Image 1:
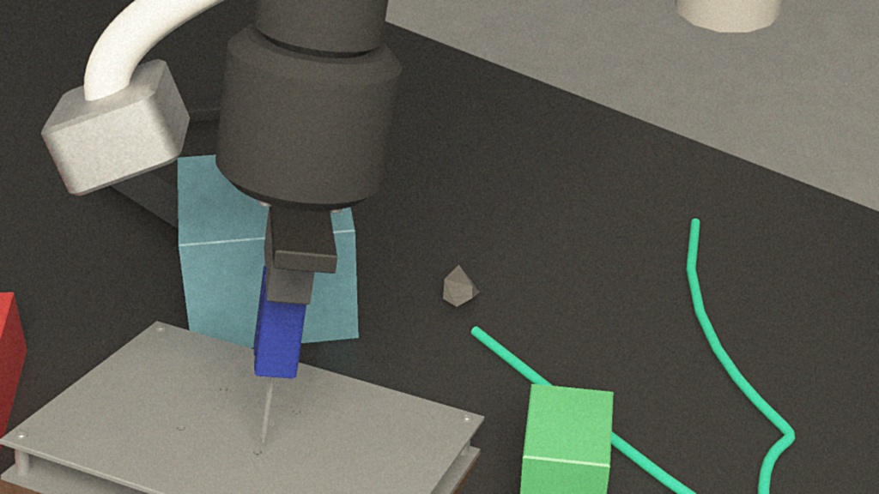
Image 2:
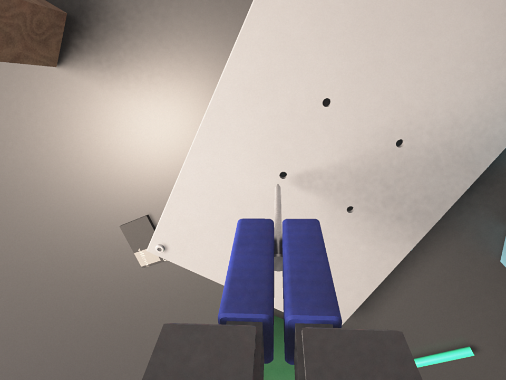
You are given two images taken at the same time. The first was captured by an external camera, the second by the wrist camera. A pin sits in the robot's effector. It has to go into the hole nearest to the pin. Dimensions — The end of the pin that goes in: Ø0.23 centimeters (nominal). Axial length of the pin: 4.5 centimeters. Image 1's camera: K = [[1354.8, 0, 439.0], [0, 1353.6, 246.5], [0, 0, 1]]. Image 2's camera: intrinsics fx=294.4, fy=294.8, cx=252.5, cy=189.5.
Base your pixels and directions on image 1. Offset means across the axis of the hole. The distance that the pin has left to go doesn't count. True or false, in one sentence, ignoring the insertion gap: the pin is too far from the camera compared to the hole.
False, it is not too far from the camera.

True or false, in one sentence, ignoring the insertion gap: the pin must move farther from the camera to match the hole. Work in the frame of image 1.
True, it must move farther from the camera.

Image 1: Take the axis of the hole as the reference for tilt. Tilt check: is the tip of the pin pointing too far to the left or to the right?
left

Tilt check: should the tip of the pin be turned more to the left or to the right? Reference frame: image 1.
right

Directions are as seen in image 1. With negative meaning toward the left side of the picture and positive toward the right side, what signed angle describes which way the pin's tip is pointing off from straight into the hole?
-4°

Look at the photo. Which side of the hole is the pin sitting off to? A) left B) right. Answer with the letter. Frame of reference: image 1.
B

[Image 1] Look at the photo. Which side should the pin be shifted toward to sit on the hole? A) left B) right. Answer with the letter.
A
